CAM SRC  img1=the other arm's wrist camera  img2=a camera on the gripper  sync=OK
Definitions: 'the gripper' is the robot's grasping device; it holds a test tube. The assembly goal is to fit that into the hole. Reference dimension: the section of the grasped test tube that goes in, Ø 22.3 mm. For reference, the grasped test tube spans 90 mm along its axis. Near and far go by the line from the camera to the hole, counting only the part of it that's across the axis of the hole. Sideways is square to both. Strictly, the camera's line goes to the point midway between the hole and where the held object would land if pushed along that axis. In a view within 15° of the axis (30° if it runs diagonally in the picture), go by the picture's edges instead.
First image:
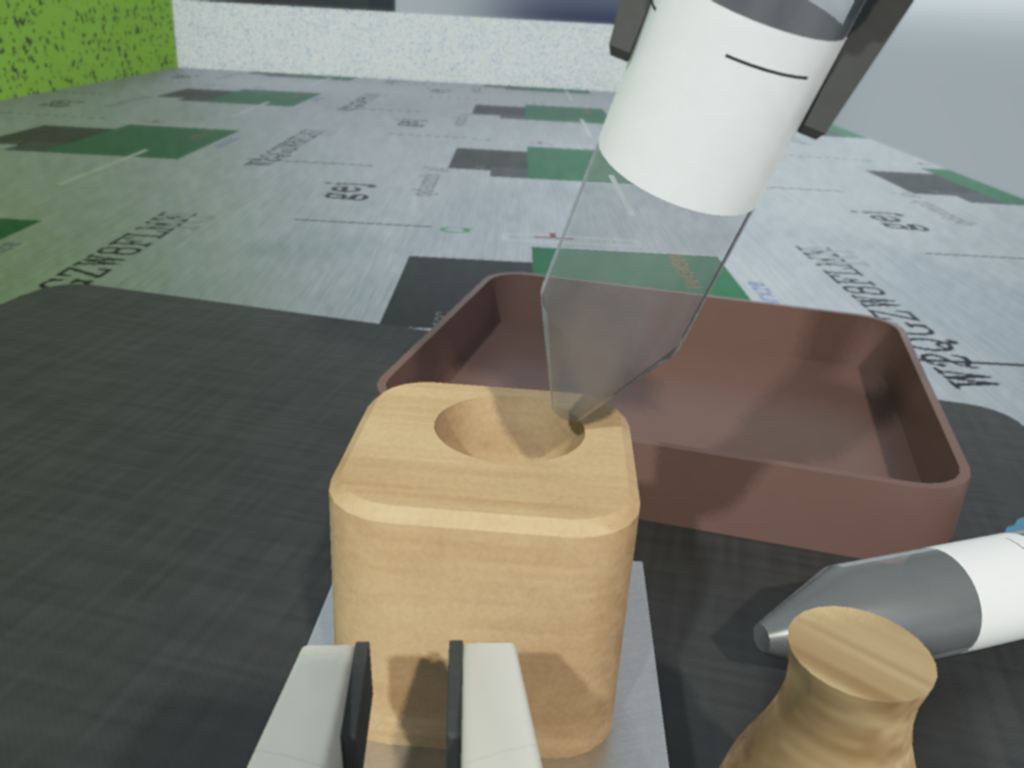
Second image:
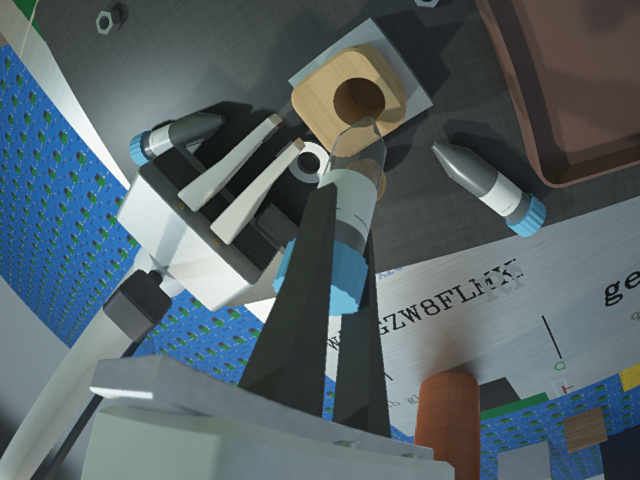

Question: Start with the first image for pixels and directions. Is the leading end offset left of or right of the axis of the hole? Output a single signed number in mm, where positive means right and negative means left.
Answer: 9.3
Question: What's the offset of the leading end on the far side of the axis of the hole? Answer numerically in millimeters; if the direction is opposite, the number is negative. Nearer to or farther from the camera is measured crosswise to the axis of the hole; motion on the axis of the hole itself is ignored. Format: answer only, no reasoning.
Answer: -0.4
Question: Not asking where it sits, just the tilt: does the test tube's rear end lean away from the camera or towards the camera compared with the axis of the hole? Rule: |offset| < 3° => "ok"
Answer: towards
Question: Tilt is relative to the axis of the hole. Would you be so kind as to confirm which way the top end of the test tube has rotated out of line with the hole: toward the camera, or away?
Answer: Toward
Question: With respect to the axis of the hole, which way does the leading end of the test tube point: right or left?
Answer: left
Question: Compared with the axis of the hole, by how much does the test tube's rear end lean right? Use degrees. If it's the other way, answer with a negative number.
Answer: 15
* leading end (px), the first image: x=568, y=409
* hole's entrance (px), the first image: x=509, y=426
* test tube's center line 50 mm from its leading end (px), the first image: x=696, y=128
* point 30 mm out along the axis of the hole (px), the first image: x=520, y=248
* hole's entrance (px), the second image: x=359, y=102
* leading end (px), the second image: x=368, y=121
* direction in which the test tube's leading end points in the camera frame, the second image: [0.27, -0.82, 0.51]
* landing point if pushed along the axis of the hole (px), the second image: x=369, y=118
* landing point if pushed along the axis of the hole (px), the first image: x=566, y=432
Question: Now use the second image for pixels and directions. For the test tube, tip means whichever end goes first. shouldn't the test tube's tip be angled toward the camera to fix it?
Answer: no
